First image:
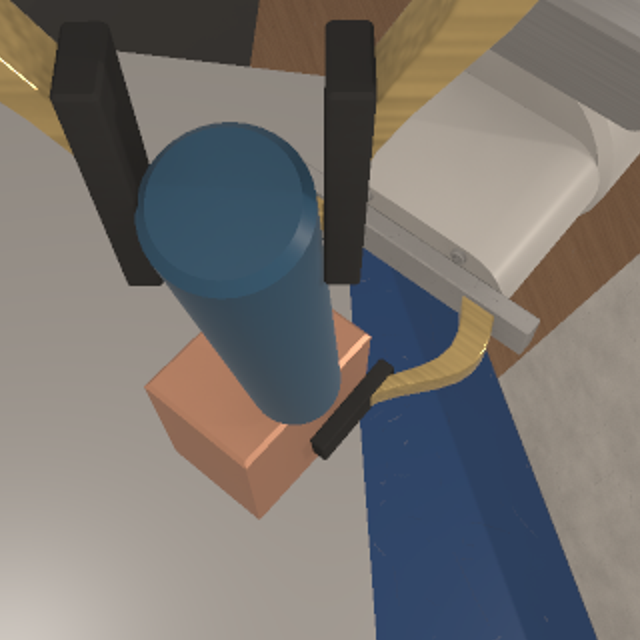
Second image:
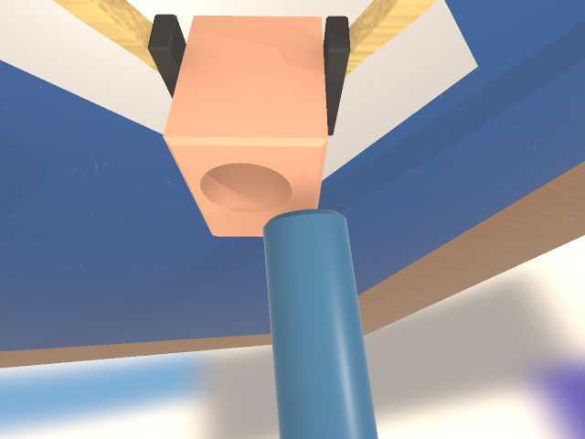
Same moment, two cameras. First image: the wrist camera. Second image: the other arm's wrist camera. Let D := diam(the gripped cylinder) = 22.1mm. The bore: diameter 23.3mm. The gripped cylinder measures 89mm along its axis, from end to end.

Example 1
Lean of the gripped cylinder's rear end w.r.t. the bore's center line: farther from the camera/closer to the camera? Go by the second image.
Farther

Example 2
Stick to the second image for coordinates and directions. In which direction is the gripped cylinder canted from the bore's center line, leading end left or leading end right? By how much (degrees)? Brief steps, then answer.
Leading end at (303, 219)
30 mm back along its center line: (317, 338)
If it were straight, that would be at (304, 338)
The difference has a component of 15.8 px right
At about 4.28 px/mm, that's 15.8 / 4.28 = 3.7 mm
Its rear end leans asin(3.7 / 30) = 7° that way, so its leading end points left
So: Left, 7°

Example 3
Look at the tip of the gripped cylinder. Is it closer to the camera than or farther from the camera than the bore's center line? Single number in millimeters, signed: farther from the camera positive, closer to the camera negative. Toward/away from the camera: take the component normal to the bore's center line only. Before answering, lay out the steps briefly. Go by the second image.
The second image: leading end at (303, 219), bore at (246, 191)
The first image: leading end at (295, 381), bore at (266, 340)
Let g be the gap along the axis, d the offset away from the second image's camera, and s the offset to the right in the second image
s ≈ 15.2 mm
In the second image it looks 6.0 mm out along the axis: 0.85 g + 0.53 d - 0.06 s = 6.0
In the first image it looks -10.3 mm out along the axis: 0.52 g - 0.53 d - 0.67 s = -10.3
Solving: g = 5.0 mm, d = 5.1 mm
So: 5.1

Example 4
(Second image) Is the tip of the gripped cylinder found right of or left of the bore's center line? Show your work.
Leading end at (303, 219), bore at (246, 191)
Gap along the axis ≈ 5.0 mm
Pushed straight in, it lands at (303, 203)
Its miss has a component of 57.4 px right
Scale that way ≈ 3.79 px/mm
Offset = 57.4 / 3.79 = 15.1 mm
So: Right
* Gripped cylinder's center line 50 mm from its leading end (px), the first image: (267, 312)
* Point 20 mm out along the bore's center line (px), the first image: (260, 294)
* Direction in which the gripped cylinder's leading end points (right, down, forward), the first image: [0.06, 0.10, 0.99]
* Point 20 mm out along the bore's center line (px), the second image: (240, 265)
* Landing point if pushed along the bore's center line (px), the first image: (295, 390)

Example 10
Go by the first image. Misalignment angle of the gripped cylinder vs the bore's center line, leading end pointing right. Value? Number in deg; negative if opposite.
5

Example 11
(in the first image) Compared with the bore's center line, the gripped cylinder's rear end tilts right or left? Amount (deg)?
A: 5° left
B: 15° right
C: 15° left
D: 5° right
A
